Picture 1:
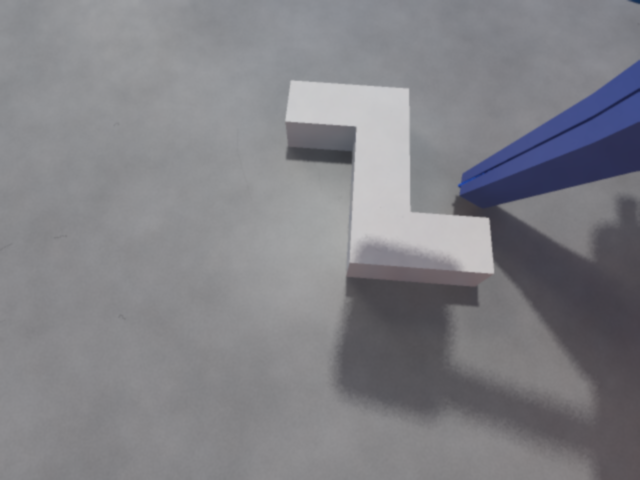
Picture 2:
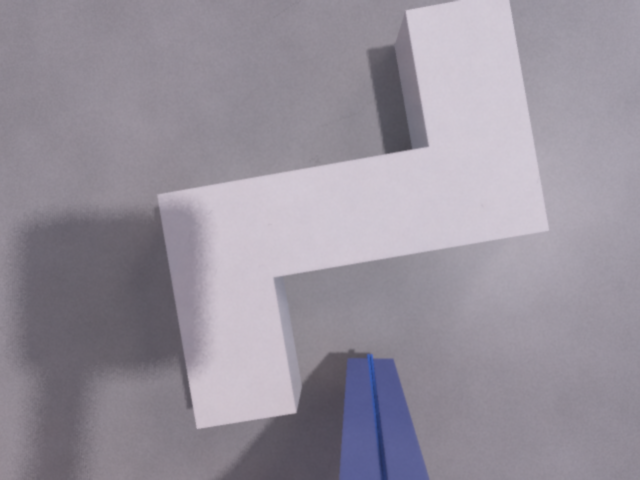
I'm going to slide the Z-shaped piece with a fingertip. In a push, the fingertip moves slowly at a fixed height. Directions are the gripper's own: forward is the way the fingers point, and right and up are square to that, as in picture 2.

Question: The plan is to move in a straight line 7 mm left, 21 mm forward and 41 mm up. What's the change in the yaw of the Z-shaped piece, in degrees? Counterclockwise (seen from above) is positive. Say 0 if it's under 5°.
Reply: 0

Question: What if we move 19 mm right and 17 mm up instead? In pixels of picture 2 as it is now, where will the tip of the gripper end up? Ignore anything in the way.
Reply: (442, 327)
